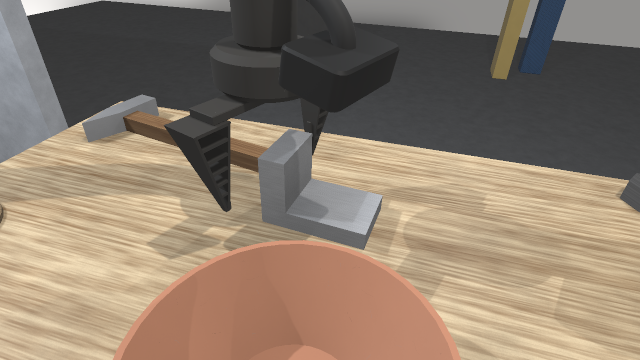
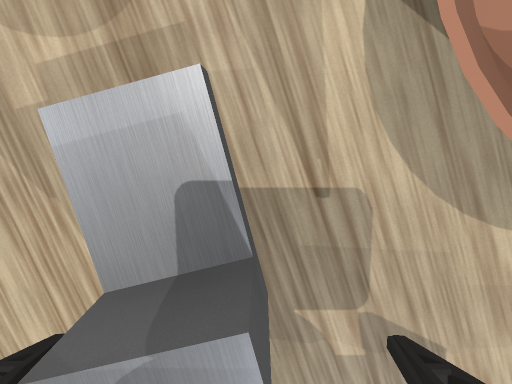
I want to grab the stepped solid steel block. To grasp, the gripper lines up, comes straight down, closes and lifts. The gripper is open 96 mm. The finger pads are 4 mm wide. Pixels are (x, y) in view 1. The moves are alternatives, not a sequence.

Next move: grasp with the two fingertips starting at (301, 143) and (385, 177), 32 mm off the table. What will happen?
The fingers miss it, and close on air.

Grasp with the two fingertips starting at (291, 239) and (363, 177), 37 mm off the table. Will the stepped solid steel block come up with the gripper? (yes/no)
no
